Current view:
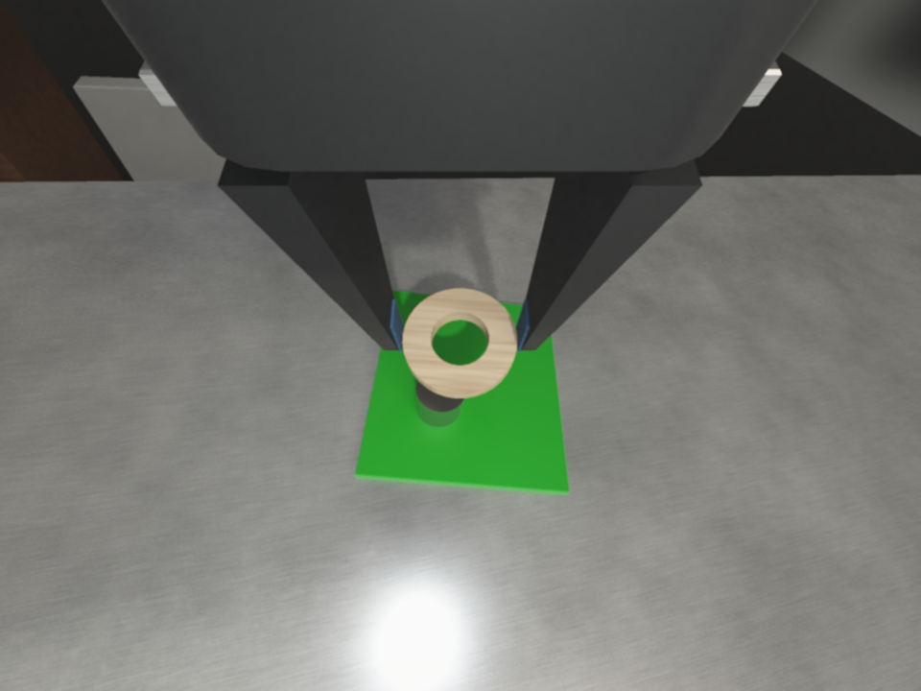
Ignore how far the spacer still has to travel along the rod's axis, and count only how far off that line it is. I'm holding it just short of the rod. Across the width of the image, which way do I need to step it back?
To the left.

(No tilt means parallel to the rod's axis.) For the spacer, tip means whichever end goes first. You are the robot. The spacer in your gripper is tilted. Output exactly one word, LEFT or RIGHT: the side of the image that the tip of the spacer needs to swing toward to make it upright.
LEFT

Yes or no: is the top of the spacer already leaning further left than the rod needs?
yes

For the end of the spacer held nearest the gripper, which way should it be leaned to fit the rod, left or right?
right

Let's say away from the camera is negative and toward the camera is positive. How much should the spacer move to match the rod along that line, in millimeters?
+16.6 mm

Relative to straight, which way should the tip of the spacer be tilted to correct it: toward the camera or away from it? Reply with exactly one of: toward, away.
toward

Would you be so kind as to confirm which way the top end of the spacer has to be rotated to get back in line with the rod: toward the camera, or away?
Away

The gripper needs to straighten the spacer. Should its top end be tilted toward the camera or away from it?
away
